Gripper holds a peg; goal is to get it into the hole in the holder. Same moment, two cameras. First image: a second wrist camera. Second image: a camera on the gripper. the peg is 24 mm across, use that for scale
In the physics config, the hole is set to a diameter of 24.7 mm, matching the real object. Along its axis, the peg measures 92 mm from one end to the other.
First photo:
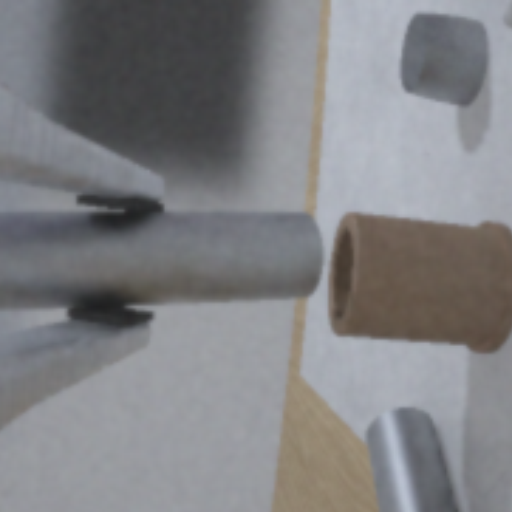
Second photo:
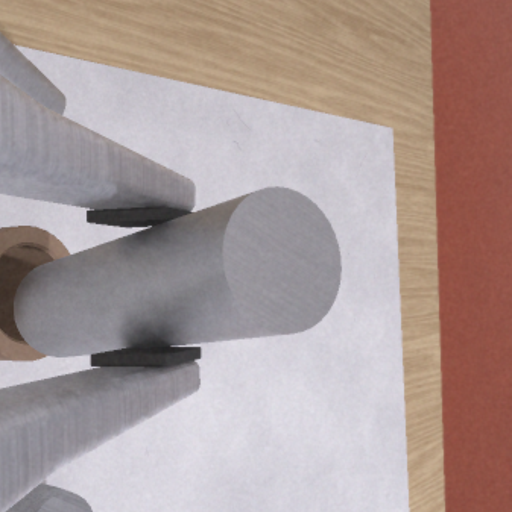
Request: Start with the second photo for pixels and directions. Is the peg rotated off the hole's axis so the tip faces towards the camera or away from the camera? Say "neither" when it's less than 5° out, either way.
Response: away
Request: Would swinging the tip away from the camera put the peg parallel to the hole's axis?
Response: no
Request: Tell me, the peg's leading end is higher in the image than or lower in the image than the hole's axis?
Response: lower
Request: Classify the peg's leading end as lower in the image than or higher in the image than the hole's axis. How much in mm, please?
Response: 4 mm lower
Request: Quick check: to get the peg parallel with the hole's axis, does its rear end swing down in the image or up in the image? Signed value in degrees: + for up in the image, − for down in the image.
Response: -5.1
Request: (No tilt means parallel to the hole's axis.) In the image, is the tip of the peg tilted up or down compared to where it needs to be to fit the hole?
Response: down
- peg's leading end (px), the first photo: (302, 255)
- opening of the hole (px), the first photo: (341, 273)
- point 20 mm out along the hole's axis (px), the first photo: (270, 267)
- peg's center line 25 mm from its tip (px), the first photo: (217, 256)
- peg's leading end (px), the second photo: (61, 309)
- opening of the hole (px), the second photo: (30, 293)
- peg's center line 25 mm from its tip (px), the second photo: (104, 299)
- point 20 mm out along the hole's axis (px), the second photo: (84, 292)
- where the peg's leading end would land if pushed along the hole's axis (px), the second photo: (30, 309)
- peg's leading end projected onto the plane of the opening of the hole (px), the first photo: (342, 258)
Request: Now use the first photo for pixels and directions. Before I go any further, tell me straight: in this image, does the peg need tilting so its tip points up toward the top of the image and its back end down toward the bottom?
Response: No
